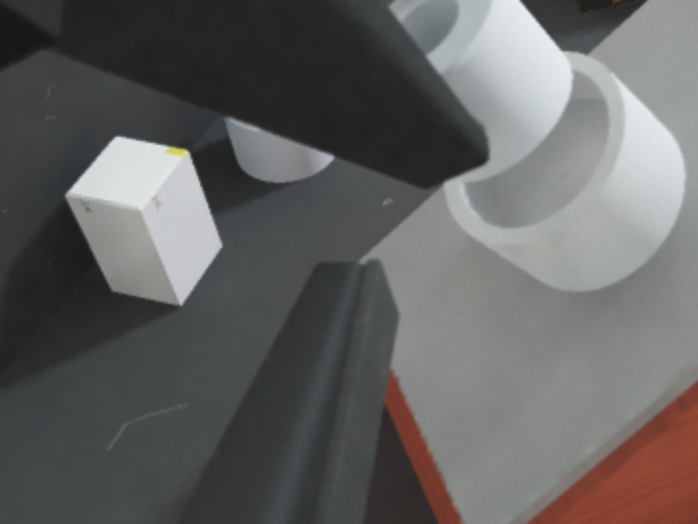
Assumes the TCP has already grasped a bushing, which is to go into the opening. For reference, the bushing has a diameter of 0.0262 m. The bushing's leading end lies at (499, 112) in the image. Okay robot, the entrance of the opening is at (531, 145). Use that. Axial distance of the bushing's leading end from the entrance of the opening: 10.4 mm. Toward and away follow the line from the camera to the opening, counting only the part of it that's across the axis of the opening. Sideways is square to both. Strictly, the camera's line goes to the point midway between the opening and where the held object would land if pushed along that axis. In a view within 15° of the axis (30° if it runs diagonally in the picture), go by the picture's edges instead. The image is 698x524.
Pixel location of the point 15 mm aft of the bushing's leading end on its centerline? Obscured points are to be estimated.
(437, 46)
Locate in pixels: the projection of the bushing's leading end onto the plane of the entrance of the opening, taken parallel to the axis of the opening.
(536, 143)
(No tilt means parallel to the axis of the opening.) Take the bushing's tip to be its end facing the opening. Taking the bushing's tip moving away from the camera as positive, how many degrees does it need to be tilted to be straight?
9.2°
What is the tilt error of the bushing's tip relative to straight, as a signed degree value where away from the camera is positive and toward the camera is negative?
-9.2°
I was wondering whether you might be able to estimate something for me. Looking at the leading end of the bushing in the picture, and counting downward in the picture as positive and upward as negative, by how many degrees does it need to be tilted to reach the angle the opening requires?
-6.1°
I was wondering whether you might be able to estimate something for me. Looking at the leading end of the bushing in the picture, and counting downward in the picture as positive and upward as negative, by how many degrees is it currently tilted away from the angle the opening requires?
+6.1°
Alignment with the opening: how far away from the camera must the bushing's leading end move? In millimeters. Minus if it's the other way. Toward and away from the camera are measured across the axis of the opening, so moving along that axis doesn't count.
0.6
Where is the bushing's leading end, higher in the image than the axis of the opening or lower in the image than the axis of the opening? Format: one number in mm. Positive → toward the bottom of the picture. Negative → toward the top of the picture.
-0.9
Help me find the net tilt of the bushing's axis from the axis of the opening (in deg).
11.0°
